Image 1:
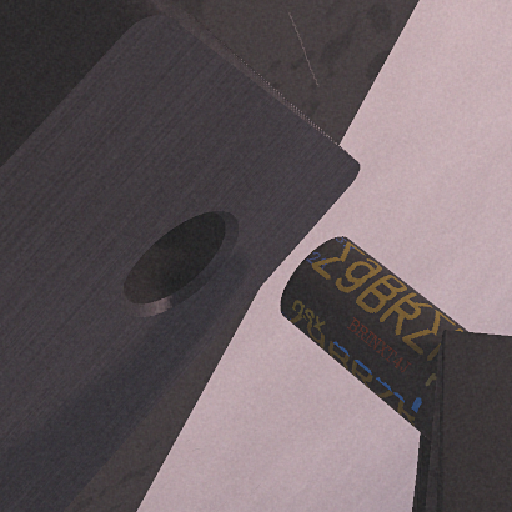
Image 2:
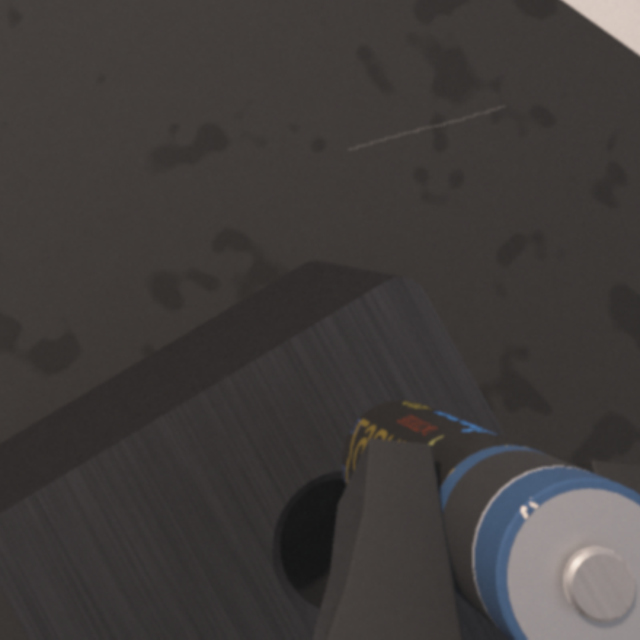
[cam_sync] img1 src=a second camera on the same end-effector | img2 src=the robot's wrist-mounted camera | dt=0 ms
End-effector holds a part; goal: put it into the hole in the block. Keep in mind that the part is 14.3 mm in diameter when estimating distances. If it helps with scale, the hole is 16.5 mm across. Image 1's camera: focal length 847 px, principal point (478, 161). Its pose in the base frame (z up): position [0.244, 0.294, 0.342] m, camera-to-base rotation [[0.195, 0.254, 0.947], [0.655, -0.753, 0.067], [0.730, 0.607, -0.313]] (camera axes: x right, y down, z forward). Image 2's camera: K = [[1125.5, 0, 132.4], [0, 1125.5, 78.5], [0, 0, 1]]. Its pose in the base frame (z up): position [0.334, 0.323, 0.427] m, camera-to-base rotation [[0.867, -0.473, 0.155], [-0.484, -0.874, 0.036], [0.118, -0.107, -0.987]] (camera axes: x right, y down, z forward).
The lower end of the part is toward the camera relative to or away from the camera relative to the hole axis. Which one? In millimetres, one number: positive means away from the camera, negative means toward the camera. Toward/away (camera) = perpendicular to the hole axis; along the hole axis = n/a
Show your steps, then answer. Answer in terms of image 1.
Image 1: tip at (315, 275), hole at (182, 264)
Image 2: tip at (401, 463), hole at (346, 548)
Let g be the gap along the axis, d the offset away from image 1's camera, and s the offset to the right in image 1
s ≈ 11.7 mm
In image 1 it looks 13.8 mm out along the axis: 0.89 g + 0.46 d - 0.02 s = 13.8
In image 2 it looks -11.5 mm across the axis (down is positive): -0.88 d - 0.48 s = -11.5
Solving: g = 12.3 mm, d = 6.7 mm
Answer: 6.7
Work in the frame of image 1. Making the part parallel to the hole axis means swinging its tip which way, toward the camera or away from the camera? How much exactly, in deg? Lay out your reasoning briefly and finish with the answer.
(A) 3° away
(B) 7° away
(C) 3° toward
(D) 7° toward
If it were straight, the part would be seen about 69° from end-on
It's seen about 66° from end-on
Its back end leans 69 - 66 = 3° toward the camera, so its tip points away from the camera
Answer: C
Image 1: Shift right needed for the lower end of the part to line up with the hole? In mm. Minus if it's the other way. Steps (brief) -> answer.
Tip at (315, 275), hole at (182, 264)
Gap along the axis ≈ 12.4 mm
Pushed straight in, it lands at (259, 221)
Its miss has a component of 84.6 px right
Scale that way ≈ 7.23 px/mm
Offset = 84.6 / 7.23 = 11.7 mm
Answer: -11.7
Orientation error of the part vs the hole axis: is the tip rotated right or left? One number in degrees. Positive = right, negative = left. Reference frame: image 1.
-4
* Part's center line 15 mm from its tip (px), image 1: (392, 338)
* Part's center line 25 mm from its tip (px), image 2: (475, 508)
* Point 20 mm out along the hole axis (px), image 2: (402, 605)
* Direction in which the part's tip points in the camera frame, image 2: [-0.05, 0.16, 0.99]
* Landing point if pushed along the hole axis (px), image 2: (367, 440)
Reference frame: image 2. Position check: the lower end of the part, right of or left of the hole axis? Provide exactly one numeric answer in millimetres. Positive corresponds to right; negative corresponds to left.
3.0
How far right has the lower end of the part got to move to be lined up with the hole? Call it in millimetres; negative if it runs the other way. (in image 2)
-3.0
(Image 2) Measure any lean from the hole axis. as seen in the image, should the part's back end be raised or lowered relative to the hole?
it should be lowered.
